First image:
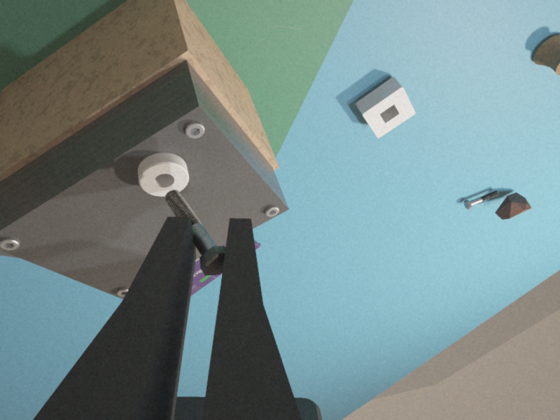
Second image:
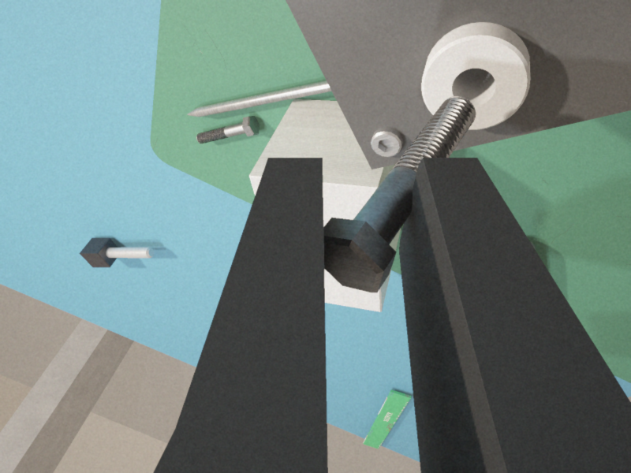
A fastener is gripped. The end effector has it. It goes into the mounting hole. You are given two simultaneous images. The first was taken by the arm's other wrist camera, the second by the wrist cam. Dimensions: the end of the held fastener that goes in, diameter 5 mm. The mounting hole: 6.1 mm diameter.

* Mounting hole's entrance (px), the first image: (164, 180)
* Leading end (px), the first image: (172, 195)
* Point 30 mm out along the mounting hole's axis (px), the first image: (177, 261)
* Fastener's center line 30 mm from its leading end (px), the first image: (218, 264)
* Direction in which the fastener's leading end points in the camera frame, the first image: [-0.55, -0.62, 0.56]
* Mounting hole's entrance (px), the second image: (473, 87)
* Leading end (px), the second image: (458, 111)
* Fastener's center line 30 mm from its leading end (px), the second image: (346, 265)
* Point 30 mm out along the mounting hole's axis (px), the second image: (456, 235)
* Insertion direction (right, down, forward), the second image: [0.28, -0.72, 0.64]
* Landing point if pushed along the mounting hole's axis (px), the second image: (462, 86)
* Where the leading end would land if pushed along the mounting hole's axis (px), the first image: (169, 179)

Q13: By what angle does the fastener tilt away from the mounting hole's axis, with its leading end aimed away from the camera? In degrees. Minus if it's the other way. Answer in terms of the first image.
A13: 5

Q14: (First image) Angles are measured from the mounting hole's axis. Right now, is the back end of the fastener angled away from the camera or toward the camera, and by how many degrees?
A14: Toward the camera, 5 degrees

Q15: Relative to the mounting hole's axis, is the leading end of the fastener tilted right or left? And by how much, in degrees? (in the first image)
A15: Left, 17°

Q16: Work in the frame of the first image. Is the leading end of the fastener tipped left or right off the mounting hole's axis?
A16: Left

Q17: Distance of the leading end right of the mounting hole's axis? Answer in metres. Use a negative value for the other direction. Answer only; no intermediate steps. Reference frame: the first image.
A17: 0.0015

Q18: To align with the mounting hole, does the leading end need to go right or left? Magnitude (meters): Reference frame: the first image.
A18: Left, 0.0015 m

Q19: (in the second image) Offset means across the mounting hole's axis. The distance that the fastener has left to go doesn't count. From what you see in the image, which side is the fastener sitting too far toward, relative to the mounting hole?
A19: The left

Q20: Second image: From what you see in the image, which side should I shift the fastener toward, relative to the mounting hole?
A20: The right
